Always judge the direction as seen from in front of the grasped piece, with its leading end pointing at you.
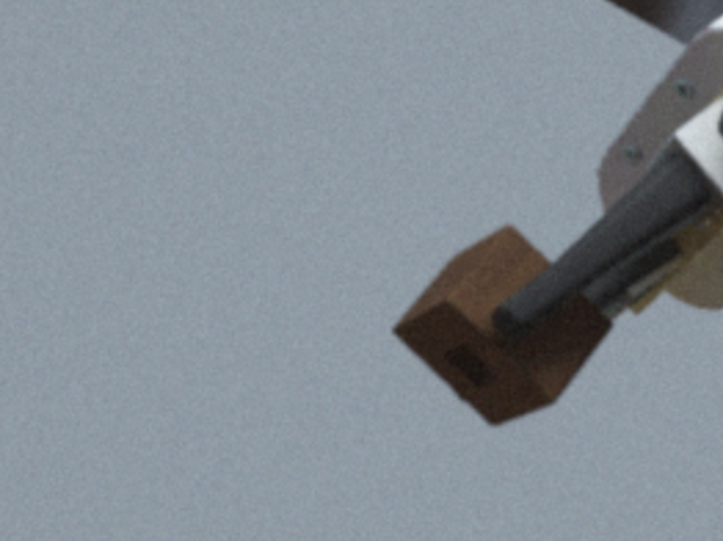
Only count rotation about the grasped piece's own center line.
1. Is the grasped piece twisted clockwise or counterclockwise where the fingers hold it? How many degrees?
Clockwise, 11.2°
